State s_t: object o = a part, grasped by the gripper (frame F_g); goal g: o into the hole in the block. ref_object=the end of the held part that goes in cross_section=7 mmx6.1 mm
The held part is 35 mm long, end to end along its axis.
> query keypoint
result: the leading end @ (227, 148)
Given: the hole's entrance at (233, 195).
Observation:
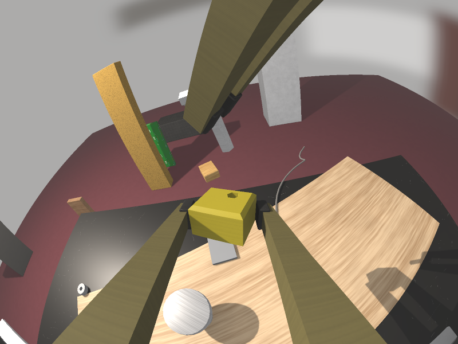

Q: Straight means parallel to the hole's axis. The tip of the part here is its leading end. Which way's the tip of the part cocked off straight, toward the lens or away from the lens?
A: Away

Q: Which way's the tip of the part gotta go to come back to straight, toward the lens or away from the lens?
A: Toward

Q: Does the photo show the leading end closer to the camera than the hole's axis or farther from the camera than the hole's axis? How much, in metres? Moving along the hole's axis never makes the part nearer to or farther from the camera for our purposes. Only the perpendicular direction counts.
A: 0.004 m closer

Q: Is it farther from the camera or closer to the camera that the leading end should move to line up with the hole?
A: farther

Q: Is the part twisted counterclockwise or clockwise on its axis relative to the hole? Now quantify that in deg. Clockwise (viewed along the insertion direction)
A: Unclear from this view: probably between 12.0° clockwise and 22.0° counterclockwise. I'd look again from closer, or from another side.
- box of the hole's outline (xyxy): [227, 192, 239, 198]
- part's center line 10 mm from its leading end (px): (220, 132)
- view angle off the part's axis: 57.4°
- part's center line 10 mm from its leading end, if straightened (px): (226, 129)
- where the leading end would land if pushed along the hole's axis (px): (230, 198)
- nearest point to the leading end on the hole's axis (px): (231, 146)
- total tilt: 26.9°
